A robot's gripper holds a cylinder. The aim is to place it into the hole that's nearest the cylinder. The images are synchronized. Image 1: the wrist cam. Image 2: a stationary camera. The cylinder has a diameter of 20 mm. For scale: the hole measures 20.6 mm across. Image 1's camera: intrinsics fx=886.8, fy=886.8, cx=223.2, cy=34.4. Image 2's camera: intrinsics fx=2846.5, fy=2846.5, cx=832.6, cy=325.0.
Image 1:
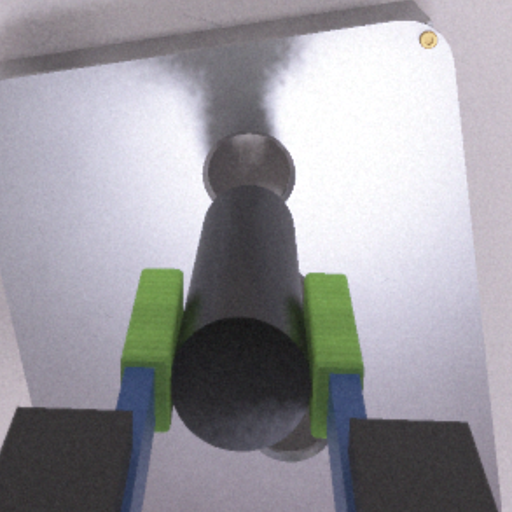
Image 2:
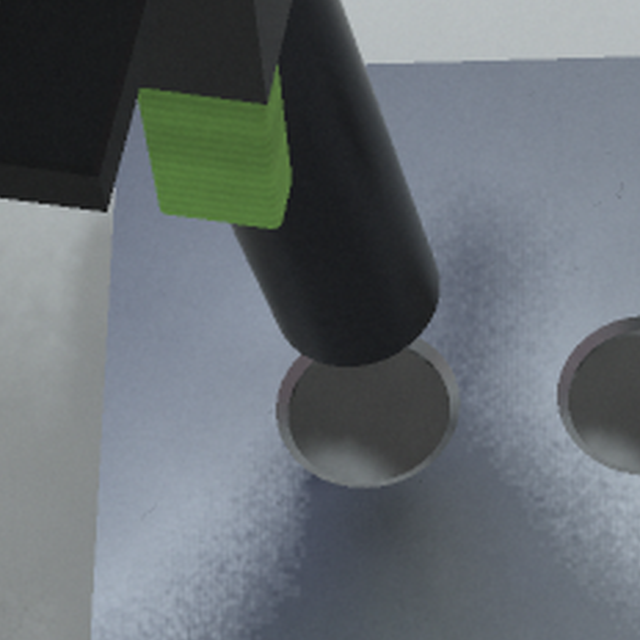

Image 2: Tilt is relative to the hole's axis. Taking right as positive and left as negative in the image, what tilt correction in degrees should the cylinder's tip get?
-7°

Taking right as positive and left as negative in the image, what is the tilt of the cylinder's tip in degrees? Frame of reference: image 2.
7°

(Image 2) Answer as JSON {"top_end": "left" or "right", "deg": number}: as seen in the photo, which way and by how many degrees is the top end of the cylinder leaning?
{"top_end": "left", "deg": 7}

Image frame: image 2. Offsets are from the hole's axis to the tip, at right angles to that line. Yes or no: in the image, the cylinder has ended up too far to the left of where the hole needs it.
No

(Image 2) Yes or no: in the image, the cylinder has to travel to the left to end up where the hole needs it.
Yes

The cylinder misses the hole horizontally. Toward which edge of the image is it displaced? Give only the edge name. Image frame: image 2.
right
